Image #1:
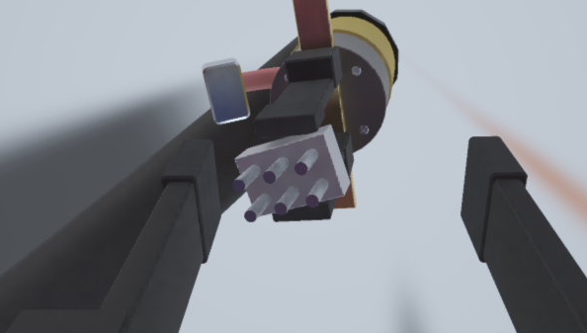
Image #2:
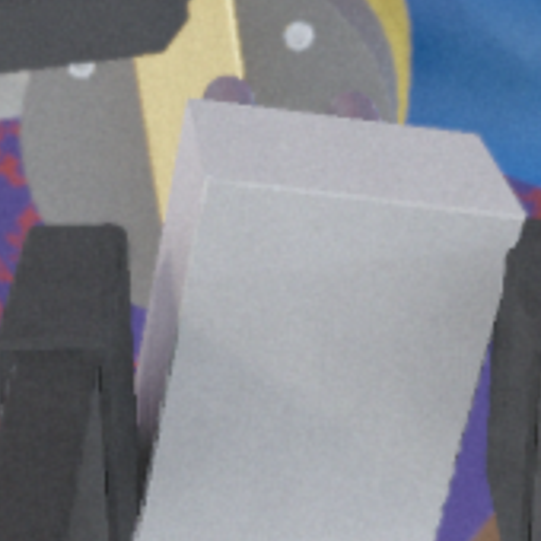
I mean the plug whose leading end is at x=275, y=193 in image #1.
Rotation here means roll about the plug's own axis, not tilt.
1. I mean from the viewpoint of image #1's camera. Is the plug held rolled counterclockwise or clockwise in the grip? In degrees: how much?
Counterclockwise, 12 degrees
